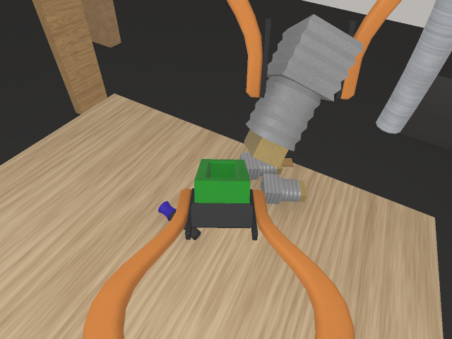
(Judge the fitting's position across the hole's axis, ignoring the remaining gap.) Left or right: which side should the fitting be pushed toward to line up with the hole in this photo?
left
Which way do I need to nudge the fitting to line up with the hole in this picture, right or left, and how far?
Left, 18.7 mm
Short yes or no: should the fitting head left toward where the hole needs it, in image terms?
Yes
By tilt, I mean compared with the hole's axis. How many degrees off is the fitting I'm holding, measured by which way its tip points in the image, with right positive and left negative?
-24.0°
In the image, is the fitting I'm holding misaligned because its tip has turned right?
No
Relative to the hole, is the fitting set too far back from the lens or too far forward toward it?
Too far forward toward the lens, 5.1 mm.
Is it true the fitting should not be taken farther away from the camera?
No
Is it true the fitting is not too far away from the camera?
Yes
